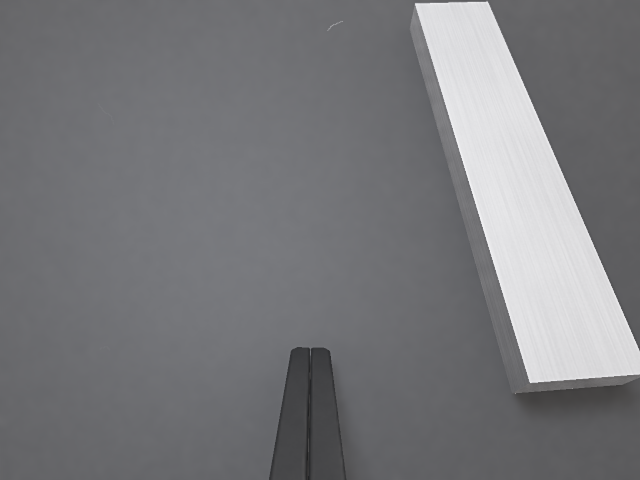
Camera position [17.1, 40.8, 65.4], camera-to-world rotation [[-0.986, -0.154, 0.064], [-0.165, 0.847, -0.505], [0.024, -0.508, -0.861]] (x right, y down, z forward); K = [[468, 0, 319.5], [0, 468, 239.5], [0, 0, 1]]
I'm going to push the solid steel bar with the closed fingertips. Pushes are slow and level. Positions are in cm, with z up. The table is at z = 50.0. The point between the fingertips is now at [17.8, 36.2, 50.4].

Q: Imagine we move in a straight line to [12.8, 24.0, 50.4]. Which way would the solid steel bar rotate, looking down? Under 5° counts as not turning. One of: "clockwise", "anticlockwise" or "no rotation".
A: clockwise
